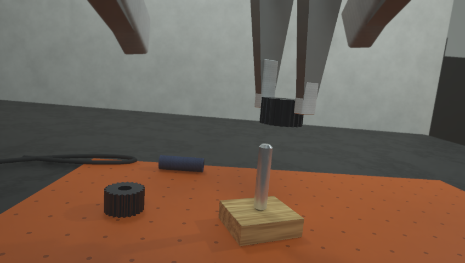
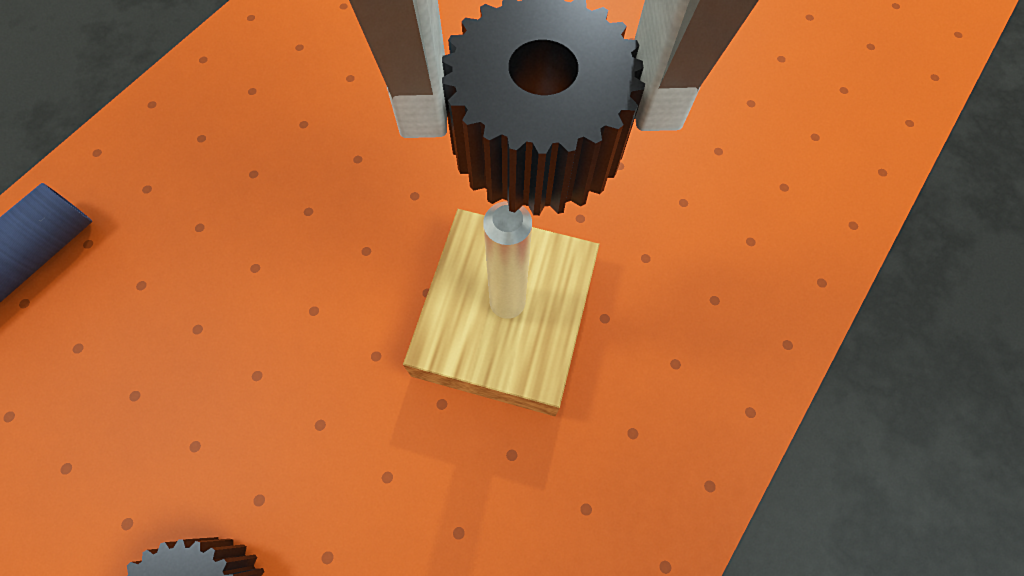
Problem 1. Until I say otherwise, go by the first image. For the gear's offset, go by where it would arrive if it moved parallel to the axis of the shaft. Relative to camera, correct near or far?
Near
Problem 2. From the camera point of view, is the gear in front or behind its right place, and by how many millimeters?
Behind, 1.7 mm
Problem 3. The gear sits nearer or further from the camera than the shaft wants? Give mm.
Further, 1.7 mm.
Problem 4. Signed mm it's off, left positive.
-9.5 mm
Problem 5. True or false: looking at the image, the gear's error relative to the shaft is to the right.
True
